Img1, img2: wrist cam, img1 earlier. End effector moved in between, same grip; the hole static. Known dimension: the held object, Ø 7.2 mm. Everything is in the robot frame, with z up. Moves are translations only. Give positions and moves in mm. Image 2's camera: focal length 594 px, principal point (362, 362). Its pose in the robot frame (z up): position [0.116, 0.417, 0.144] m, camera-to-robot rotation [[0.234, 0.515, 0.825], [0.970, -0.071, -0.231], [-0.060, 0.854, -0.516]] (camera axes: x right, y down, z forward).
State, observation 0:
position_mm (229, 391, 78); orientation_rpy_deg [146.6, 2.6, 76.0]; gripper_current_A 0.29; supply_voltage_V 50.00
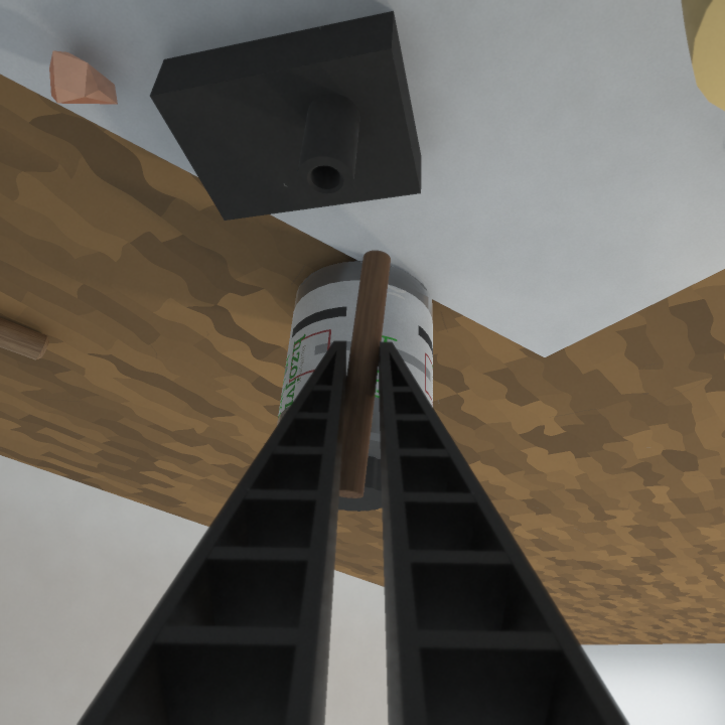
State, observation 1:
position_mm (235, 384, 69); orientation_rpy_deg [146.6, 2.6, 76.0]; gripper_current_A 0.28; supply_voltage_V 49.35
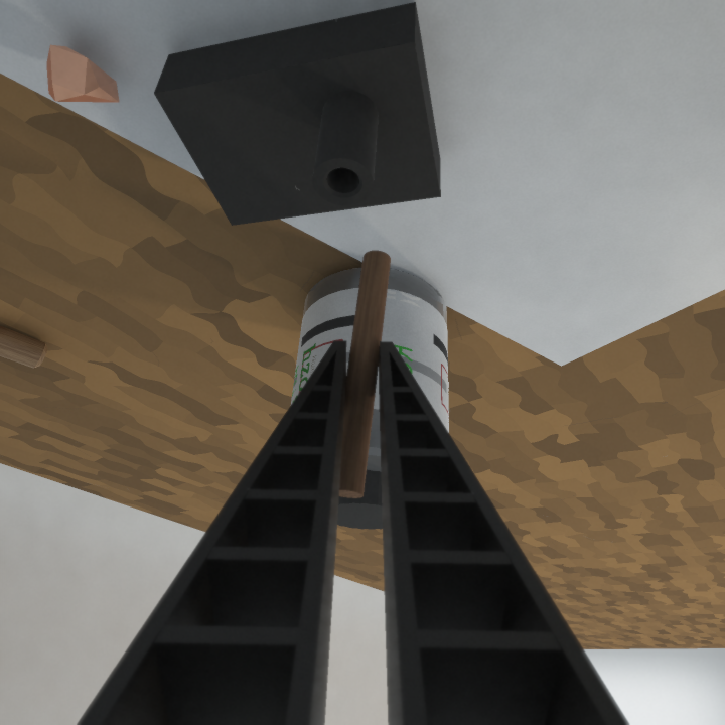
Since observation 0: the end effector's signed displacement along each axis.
(6, -7, -9)
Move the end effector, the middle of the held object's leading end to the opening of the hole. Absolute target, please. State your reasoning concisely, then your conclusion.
Now at (235, 384, 69)
Move by (-19, -5, -9)
x: 235 - 19 = 216
y: 384 - 5 = 379
z: 69 - 9 = 60
So: (216, 379, 60)
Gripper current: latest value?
0.28 A
